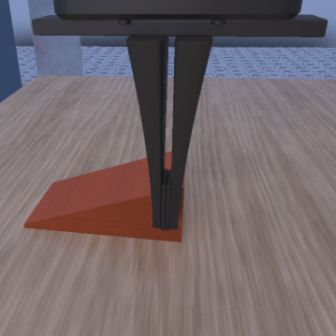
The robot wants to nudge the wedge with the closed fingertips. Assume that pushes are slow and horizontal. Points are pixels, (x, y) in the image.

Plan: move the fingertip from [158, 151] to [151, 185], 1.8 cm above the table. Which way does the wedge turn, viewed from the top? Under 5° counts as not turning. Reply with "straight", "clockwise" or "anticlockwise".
clockwise
